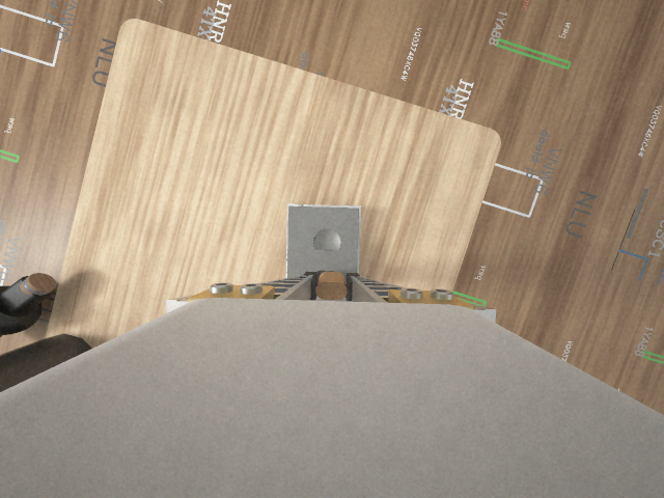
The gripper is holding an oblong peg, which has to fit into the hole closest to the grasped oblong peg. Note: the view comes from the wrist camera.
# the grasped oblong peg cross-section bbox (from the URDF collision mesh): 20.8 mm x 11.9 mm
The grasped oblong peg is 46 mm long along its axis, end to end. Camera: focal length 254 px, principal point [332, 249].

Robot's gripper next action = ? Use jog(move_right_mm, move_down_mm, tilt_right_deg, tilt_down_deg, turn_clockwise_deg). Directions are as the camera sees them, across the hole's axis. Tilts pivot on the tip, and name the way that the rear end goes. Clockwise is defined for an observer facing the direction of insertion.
jog(-4.9, -0.4, 0, 0, 0)
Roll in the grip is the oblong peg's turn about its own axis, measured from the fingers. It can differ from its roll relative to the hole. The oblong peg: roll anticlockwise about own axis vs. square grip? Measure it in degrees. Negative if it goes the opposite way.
0
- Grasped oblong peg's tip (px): [331, 278]
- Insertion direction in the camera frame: [0.00, -0.06, 1.00]
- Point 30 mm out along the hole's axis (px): [324, 284]
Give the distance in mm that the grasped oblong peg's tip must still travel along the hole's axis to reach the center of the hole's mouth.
Can't tell exactly when looking along the axis: roughly 0 to 5 mm. A look from the side would settle it.
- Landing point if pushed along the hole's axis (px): [331, 278]
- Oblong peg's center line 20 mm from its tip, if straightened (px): [331, 283]
